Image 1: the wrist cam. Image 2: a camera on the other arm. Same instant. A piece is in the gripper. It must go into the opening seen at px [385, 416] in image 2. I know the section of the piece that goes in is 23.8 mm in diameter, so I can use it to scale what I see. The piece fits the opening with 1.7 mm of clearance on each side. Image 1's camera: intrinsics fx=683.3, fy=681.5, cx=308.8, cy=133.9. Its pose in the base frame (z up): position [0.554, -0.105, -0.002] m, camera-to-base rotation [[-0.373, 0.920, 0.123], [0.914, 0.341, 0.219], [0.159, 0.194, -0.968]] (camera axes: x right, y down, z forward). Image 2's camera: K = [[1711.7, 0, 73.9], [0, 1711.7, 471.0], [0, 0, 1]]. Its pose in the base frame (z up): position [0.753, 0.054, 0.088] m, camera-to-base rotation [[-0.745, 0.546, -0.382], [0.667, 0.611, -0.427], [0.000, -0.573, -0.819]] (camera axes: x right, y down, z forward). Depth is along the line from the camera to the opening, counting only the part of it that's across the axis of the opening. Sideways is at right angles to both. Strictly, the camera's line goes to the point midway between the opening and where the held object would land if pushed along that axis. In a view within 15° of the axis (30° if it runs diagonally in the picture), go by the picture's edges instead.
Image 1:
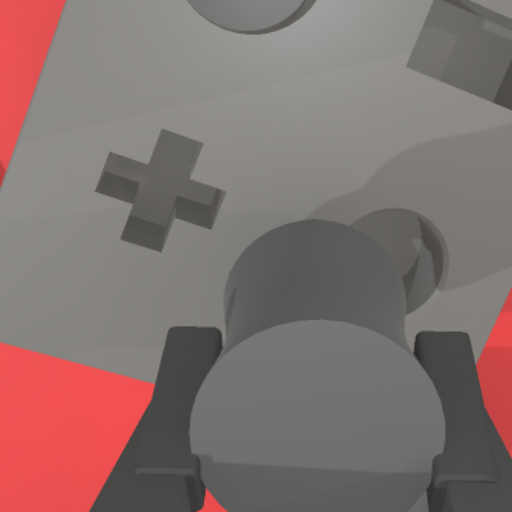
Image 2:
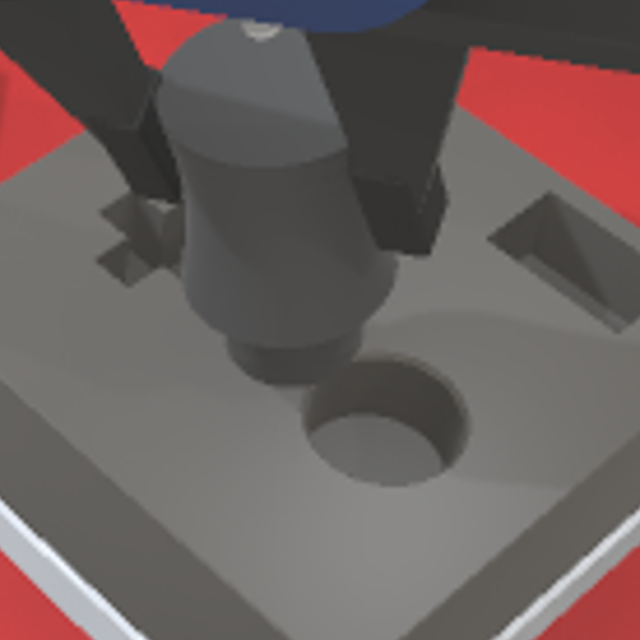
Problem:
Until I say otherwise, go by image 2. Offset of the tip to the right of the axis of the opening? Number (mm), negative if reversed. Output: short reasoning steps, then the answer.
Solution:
Tip at (294, 337), opening at (385, 416)
Gap along the axis ≈ 6.9 mm
Pushed straight in, it lands at (290, 362)
Its miss has a component of 103.8 px to the left
Scale that way ≈ 5.81 px/mm
Offset = 103.8 / 5.81 = 17.9 mm
Final answer: -17.9
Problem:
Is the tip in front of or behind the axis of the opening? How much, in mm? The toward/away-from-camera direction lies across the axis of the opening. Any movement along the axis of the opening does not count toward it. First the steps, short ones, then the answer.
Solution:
Image 2: tip at (294, 337), opening at (385, 416)
Image 1: tip at (313, 268), opening at (389, 267)
Let g be the gap along the axis, d the offset away from image 2's camera, and s the offset to the right in image 2
s ≈ -17.9 mm
In image 2 it looks 9.7 mm out along the axis: 0.62 g + 0.79 d + 0.04 s = 9.7
In image 1 it looks -9.3 mm out along the axis: 0.46 g - 0.82 d + 0.34 s = -9.3
Solving: g = 6.9 mm, d = 7.8 mm
Final answer: behind, 7.8 mm
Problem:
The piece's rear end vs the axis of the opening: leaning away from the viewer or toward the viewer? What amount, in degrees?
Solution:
0°
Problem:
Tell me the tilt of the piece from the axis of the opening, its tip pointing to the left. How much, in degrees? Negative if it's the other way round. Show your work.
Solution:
Tip at (294, 337)
50 mm back along its center line: (276, 115)
If it were straight, that would be at (329, 123)
The difference has a component of 53.4 px to the left
At about 6.72 px/mm, that's 53.4 / 6.72 = 7.9 mm
Its rear end leans asin(7.9 / 50) = 9° that way, so its tip points to the right
Final answer: -9
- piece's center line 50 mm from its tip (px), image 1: (316, 409)
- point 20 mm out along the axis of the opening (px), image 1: (416, 305)
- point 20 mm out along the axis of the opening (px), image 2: (403, 342)
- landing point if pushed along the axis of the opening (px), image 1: (308, 257)
